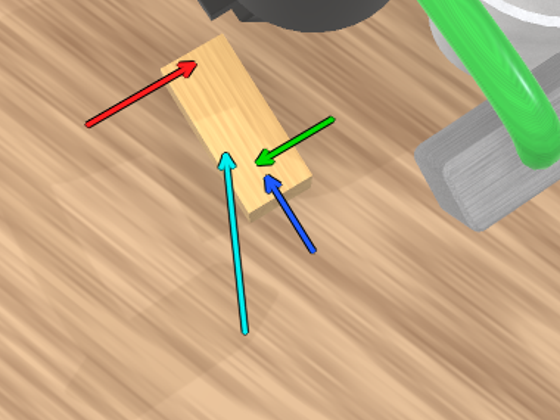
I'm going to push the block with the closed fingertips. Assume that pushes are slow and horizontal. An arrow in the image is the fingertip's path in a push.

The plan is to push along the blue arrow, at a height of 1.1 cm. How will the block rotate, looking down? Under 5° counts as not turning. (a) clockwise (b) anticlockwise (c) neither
c
